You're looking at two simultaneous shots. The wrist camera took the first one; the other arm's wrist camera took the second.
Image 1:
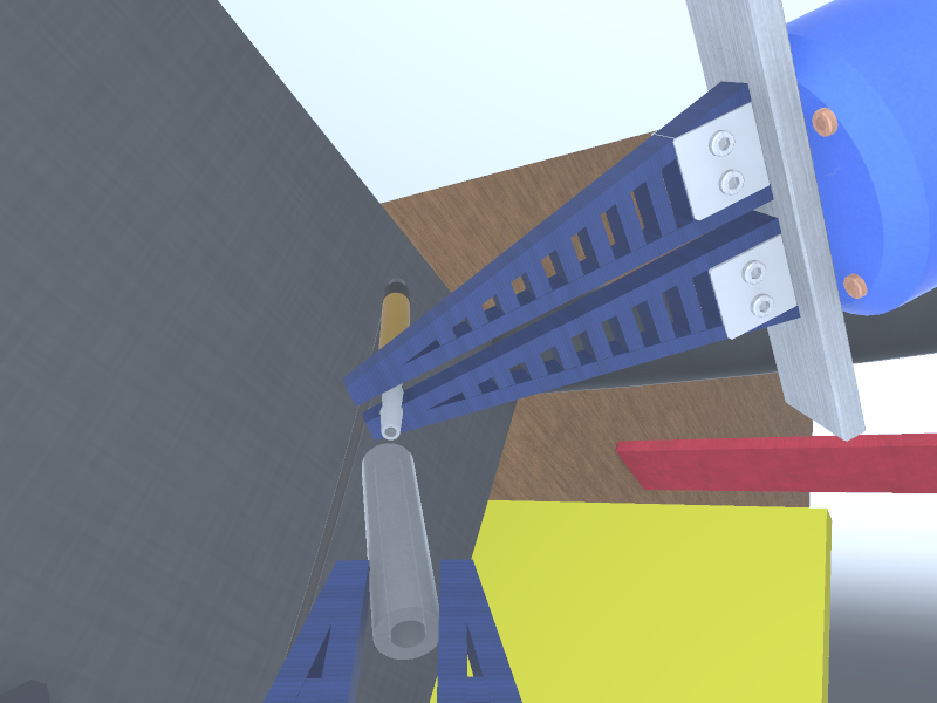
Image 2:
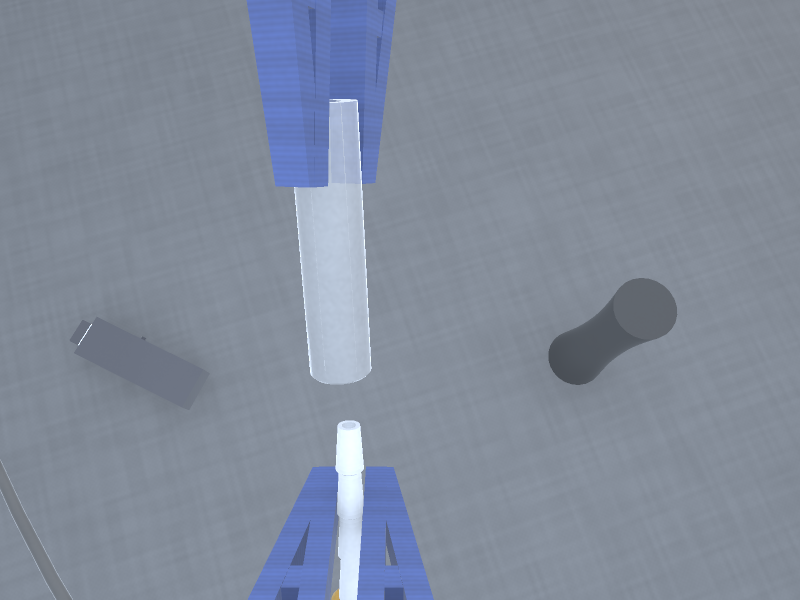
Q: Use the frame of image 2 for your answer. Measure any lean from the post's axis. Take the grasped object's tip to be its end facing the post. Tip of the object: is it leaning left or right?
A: Right.
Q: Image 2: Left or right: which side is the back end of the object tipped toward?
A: Left
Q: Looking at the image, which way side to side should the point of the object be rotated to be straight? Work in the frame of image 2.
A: Left
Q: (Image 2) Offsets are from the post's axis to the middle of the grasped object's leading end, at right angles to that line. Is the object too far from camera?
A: Yes
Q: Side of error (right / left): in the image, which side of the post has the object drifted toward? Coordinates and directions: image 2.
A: Left
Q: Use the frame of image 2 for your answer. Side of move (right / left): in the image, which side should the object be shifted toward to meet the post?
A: Right
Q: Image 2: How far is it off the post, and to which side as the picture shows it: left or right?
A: 1.0 mm to the left
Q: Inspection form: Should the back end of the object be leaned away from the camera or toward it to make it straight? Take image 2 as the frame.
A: The back end should be leaned 5° away from the camera.
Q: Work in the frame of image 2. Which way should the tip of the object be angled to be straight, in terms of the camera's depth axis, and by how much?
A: Toward the camera, 5°
